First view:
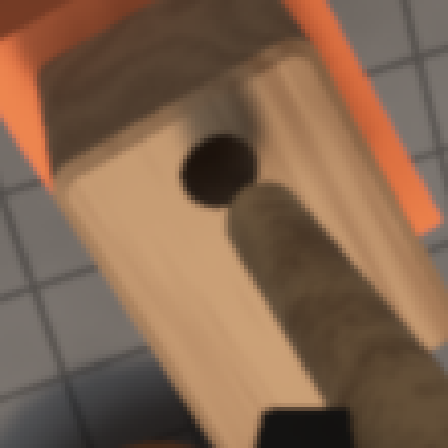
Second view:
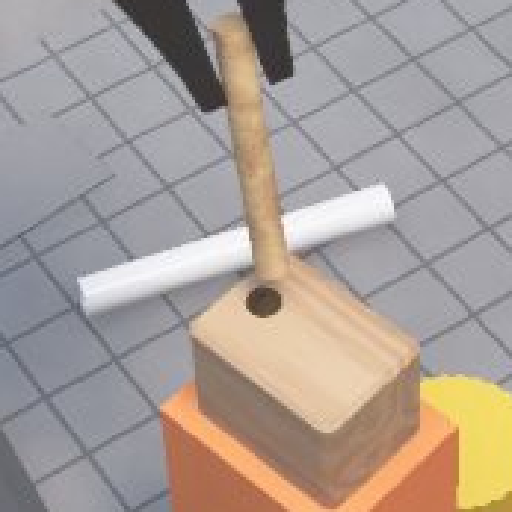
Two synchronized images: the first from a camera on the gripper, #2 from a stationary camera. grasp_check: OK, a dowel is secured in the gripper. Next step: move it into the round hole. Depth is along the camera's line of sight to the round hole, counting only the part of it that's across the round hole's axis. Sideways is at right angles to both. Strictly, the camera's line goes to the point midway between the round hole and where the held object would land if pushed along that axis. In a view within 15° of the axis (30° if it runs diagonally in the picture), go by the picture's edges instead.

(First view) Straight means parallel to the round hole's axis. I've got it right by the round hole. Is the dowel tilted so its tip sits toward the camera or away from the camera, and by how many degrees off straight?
Tip away from the camera, 12°
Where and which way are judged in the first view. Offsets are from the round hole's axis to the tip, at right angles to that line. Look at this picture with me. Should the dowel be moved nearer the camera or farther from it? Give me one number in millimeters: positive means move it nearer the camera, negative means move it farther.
+1.2 mm
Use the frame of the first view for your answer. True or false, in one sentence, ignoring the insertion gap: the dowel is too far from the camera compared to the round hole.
True, it is too far from the camera.
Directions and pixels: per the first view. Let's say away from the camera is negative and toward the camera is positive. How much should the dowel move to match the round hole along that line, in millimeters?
+1.2 mm
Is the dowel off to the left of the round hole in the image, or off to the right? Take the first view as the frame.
It's off to the right.
